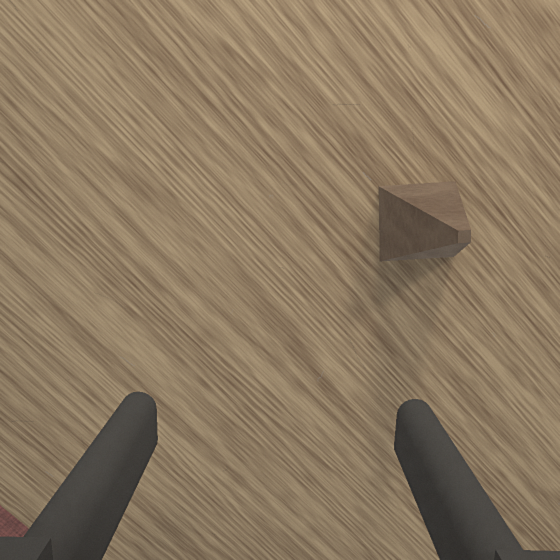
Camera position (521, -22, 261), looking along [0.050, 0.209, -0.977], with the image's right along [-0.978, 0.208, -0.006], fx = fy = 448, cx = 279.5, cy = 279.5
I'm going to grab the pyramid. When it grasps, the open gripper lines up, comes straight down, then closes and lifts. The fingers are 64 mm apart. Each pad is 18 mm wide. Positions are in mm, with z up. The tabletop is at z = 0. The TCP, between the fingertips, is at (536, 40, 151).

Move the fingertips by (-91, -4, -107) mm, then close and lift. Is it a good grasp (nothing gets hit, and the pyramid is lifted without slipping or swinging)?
No

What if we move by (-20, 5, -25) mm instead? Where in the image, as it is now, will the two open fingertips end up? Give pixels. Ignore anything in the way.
(243, 382) and (439, 387)

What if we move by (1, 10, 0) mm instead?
(164, 454) and (395, 460)
